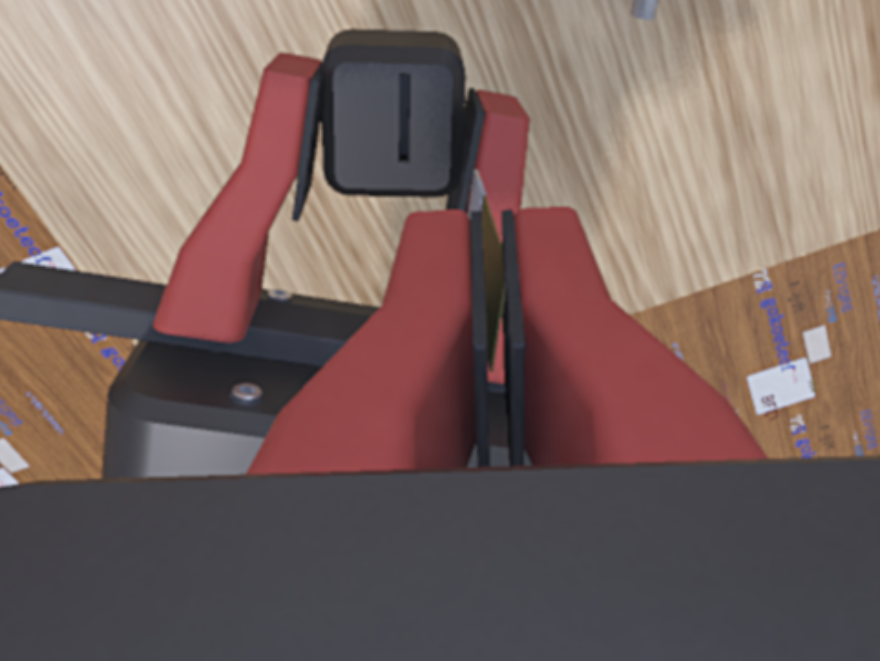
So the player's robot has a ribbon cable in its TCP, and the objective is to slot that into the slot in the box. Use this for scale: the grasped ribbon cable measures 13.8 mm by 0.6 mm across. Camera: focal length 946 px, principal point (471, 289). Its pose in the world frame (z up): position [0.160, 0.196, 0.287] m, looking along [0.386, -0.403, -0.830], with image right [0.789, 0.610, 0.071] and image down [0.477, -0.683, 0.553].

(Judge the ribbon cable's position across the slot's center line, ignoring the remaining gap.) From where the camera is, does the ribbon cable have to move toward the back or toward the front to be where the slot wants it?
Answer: front
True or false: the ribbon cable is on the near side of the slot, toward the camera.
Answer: False
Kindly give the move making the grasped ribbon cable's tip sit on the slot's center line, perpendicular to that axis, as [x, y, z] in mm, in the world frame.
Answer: [-12.0, 0.3, -1.1]
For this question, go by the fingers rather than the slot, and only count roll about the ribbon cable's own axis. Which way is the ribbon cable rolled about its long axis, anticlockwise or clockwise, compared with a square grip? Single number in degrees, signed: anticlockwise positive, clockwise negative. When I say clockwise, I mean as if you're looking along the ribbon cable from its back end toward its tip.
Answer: -9
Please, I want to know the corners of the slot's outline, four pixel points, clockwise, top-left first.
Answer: (400, 75), (409, 75), (407, 161), (400, 161)
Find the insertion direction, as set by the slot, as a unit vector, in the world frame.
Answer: [0.09, -0.10, -0.99]
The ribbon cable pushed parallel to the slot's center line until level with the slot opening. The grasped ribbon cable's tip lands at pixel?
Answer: (461, 161)
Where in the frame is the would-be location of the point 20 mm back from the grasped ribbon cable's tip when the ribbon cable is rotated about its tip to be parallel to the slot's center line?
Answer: (479, 272)
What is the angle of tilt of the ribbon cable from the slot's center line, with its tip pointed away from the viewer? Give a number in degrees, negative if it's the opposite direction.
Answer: 0
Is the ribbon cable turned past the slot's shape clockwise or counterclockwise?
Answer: clockwise
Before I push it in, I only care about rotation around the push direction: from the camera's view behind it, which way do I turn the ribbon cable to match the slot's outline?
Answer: Counterclockwise
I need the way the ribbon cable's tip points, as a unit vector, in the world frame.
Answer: [0.05, -0.12, -0.99]
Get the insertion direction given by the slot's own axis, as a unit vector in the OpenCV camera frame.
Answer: [-0.06, -0.44, 0.90]
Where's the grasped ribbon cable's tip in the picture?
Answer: (470, 214)
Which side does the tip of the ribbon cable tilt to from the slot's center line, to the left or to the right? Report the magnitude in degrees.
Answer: 2° left
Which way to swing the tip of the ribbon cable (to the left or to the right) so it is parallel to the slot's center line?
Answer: right
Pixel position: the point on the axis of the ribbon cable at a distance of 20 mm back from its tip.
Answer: (486, 272)
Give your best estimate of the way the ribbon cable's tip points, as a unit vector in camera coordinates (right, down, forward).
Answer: [-0.10, -0.44, 0.89]
